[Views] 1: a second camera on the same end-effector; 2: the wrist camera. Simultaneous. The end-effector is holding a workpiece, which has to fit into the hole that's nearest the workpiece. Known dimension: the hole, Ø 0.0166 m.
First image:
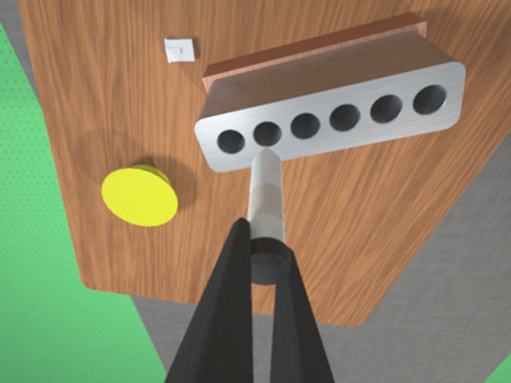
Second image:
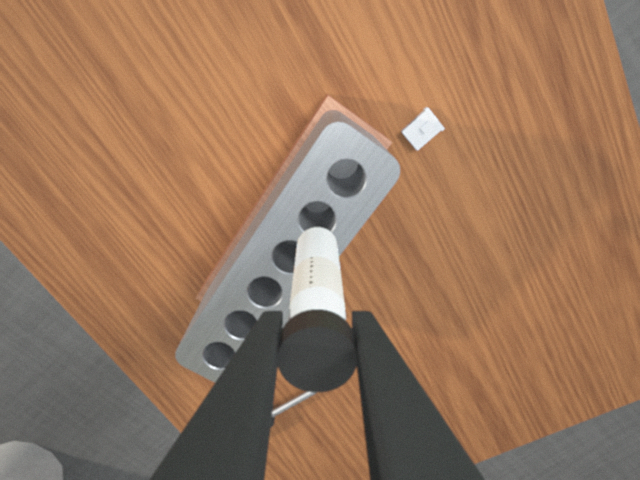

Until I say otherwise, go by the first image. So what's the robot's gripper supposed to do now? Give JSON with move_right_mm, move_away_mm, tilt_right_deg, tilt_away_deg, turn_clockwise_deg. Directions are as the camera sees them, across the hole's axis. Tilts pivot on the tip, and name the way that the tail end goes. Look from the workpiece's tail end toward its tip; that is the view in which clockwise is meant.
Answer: {"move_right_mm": 0.0, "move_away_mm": 0.0, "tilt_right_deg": 0, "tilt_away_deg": 0, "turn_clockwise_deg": 0}
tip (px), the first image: (267, 150)
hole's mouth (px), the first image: (267, 134)
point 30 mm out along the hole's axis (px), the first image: (266, 163)
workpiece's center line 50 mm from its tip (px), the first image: (266, 211)
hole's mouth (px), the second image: (317, 219)
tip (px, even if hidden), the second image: (317, 233)
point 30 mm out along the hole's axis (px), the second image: (317, 245)
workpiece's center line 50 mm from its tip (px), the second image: (317, 293)
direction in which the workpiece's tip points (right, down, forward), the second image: [0.00, -0.37, 0.93]
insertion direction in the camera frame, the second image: [0.00, -0.37, 0.93]
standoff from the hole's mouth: 17.1 mm
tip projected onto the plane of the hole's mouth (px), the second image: (317, 219)
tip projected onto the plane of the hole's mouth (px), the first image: (267, 134)
